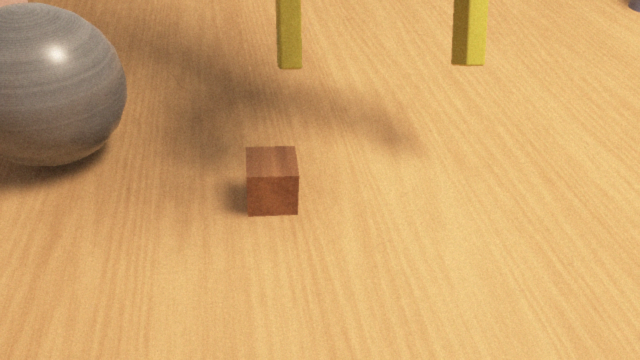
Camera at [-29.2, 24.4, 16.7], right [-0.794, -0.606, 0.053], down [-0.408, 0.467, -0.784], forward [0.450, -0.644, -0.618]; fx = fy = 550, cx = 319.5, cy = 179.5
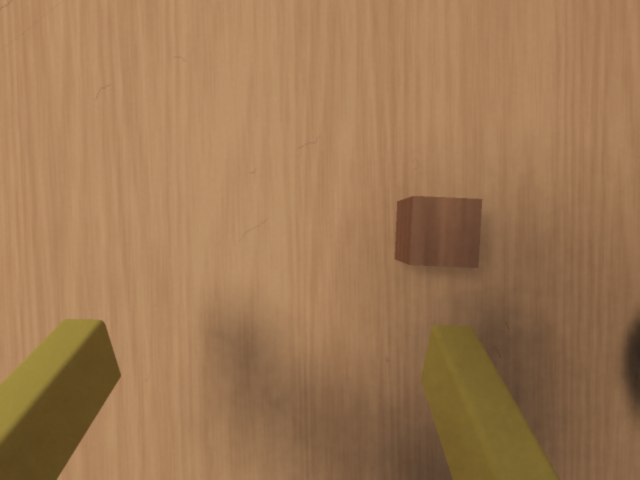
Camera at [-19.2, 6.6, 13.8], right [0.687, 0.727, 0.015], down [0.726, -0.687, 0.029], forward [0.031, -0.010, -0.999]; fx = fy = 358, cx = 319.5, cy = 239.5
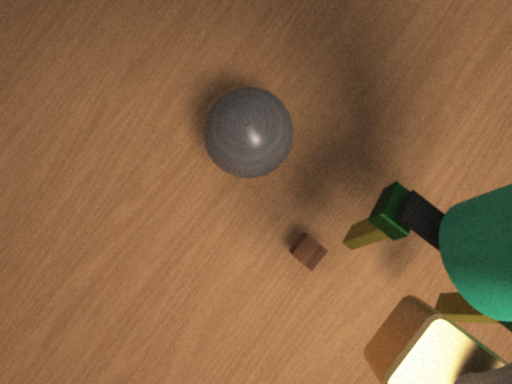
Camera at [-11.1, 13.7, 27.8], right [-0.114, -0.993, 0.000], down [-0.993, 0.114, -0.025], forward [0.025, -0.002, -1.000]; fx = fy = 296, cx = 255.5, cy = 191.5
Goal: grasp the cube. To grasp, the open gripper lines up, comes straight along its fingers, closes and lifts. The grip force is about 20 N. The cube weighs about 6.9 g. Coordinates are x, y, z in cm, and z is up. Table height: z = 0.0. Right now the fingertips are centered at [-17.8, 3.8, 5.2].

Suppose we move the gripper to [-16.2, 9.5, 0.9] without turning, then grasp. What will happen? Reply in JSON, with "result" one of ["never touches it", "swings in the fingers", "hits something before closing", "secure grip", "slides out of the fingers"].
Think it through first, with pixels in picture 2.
Open fingertips: [325, 232] and [530, 236]
Their height above the table: 0.9 cm
Way in: clear.
The fingers overlap it by 1.7 cm from their tips.
Width at the pads: 2.2 cm
Once gripped, the pads press on it head-on.
Weight: about 6.9 g
Center of mass: [434, 231]
The pads can hold that.
Answer: {"result": "secure grip"}
